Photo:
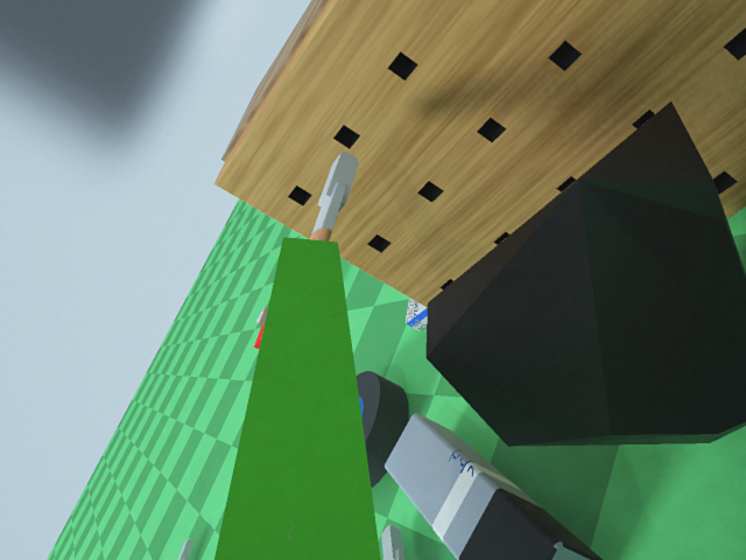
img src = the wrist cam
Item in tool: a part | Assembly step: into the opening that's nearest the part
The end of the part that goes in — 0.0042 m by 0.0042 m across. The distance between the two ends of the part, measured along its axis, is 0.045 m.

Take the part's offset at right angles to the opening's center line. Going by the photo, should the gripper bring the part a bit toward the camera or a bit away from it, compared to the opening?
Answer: A bit away from the camera, 2.7 mm.
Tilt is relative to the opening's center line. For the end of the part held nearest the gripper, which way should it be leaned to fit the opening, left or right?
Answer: right
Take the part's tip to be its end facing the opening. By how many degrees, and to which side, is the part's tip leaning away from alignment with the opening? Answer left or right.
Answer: 4 degrees, right
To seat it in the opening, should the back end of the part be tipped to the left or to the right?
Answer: right
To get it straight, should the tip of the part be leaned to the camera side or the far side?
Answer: Lean it 14° to the far side.
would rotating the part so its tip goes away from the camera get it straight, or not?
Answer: yes
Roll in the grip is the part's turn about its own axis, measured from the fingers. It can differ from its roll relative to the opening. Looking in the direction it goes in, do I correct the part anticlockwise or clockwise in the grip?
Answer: anticlockwise
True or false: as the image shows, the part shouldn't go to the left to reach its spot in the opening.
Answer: False
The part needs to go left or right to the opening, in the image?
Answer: Left
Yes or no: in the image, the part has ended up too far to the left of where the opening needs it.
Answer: No
